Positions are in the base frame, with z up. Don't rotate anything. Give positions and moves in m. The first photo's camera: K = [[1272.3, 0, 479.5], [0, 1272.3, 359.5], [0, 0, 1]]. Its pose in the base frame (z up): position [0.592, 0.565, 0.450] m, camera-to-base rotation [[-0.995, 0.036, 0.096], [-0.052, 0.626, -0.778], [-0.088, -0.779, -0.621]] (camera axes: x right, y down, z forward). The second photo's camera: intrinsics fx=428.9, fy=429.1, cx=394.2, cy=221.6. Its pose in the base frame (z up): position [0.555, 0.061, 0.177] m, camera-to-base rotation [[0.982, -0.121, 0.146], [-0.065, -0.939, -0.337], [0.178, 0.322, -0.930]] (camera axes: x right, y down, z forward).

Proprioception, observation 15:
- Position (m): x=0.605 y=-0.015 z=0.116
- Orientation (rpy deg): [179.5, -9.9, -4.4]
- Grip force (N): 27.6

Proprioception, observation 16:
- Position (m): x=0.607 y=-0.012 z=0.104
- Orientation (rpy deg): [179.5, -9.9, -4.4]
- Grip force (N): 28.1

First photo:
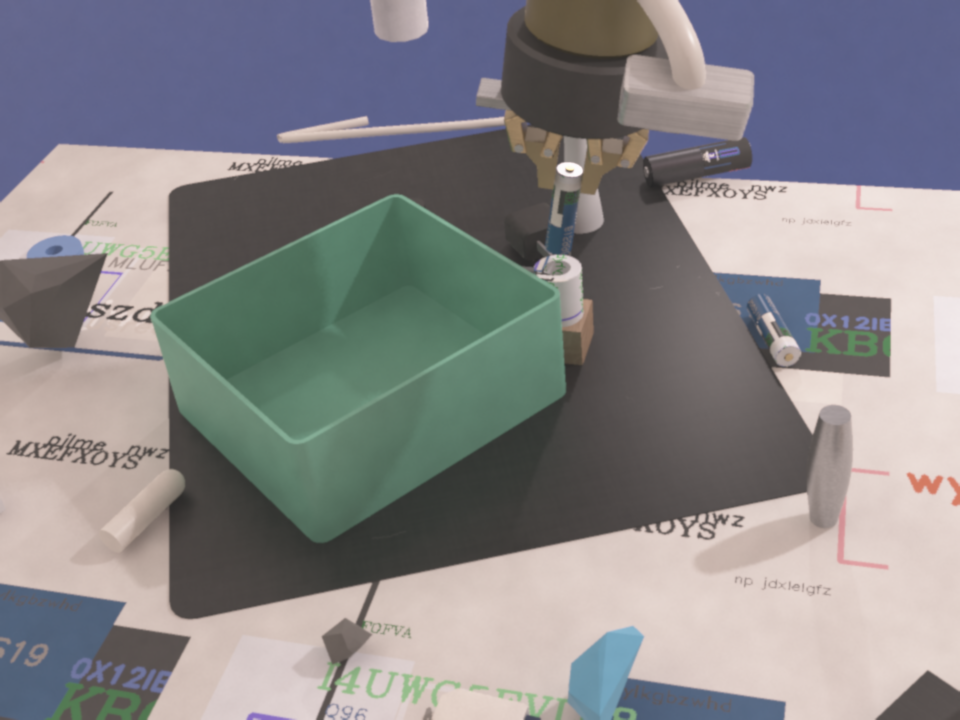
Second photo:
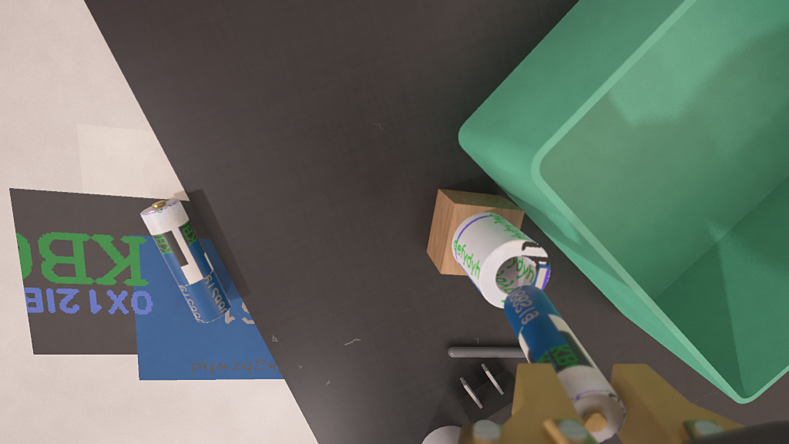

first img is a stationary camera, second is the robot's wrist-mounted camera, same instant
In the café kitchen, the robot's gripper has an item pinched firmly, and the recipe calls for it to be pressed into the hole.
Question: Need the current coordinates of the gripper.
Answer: x=0.607 y=-0.012 z=0.104

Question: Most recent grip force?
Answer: 28.1 N
